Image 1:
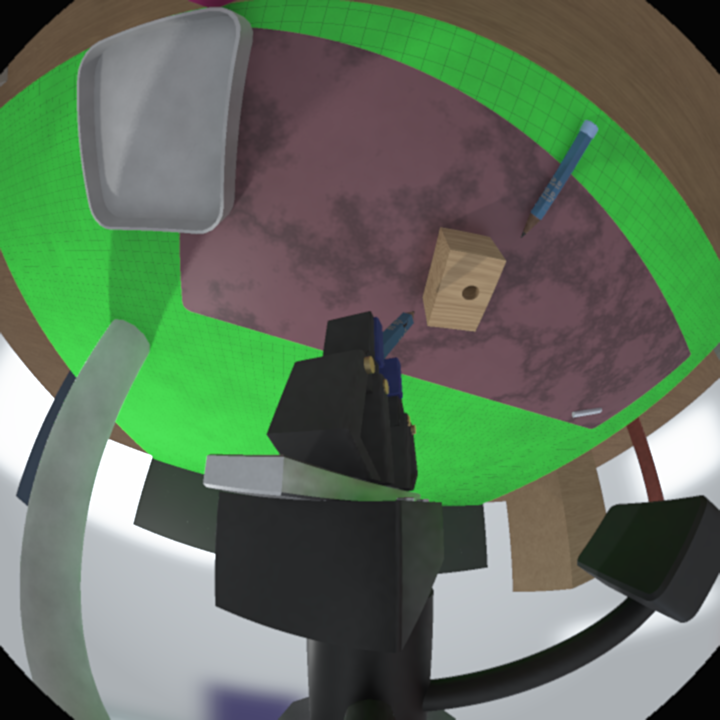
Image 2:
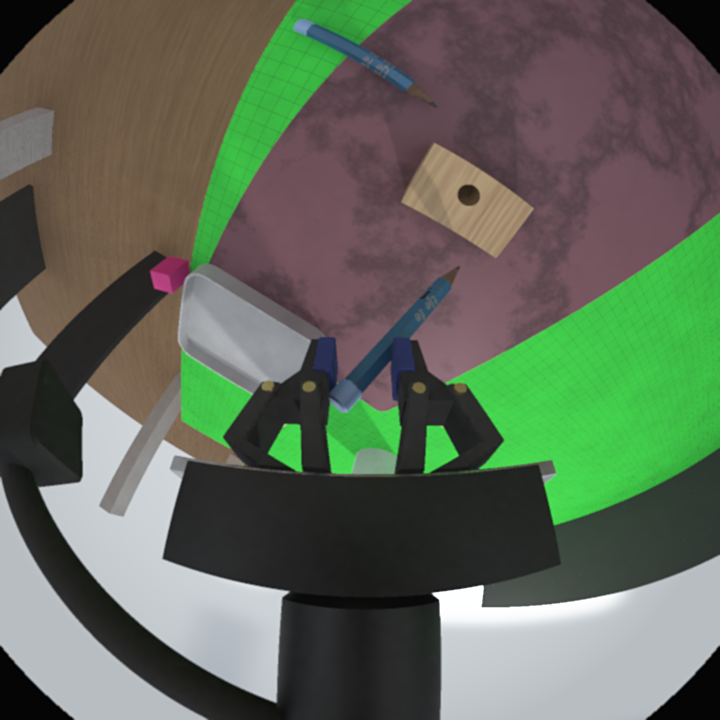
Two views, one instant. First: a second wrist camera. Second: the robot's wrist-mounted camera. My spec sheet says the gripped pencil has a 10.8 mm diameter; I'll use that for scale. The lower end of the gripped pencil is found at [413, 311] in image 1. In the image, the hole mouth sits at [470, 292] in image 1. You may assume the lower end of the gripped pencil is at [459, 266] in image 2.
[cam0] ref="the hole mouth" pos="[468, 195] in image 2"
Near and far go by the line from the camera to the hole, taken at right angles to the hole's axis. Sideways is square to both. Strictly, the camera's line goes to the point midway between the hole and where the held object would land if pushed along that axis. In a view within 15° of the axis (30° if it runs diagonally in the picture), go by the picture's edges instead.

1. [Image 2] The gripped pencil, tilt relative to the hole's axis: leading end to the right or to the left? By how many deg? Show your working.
Leading end at [459, 266]
50 mm back along its center line: [414, 317]
If it were straight, that would be at [468, 315]
The difference has a component of 54.4 px to the left
At about 2.12 px/mm, that's 54.4 / 2.12 = 25.7 mm
Its tail end leans asin(25.7 / 50) = 31° that way, so its leading end points to the right
Final answer: 31° right

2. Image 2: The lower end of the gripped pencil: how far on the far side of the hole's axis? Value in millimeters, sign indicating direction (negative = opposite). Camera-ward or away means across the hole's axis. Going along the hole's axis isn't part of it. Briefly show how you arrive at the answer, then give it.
Image 2: leading end at [459, 266], hole at [468, 195]
Image 1: leading end at [413, 311], hole at [470, 292]
Let g be the gap along the axis, d the offset away from image 2's camera, and s the offset to the right in image 2
s ≈ -19.6 mm
In image 2 it looks 31.5 mm out along the axis: 0.23 g + 0.94 d + 0.24 s = 31.5
In image 1 it looks -1.8 mm out along the axis: 0.64 g + 0.22 d + 0.74 s = -1.8
Solving: g = 7.2 mm, d = 36.7 mm
Final answer: 36.7

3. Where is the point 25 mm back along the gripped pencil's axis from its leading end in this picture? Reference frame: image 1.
[404, 322]

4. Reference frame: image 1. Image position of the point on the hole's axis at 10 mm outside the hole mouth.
[474, 302]

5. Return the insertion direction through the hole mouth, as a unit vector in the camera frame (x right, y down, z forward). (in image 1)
[0.05, -0.77, 0.64]

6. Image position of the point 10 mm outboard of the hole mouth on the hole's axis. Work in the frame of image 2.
[471, 199]

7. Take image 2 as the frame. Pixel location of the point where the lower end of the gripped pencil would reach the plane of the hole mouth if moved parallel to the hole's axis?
[458, 261]

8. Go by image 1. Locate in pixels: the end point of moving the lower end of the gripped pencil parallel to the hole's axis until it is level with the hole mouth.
[412, 305]
